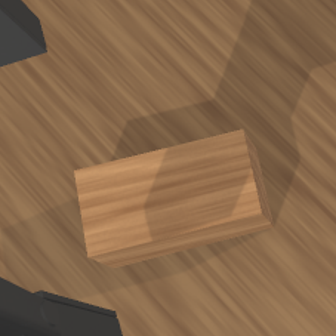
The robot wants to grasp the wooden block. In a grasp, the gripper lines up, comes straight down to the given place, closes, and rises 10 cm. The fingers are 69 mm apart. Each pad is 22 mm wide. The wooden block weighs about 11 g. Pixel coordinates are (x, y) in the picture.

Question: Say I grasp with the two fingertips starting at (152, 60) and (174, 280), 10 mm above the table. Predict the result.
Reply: It's held firmly, and lifts cleanly.
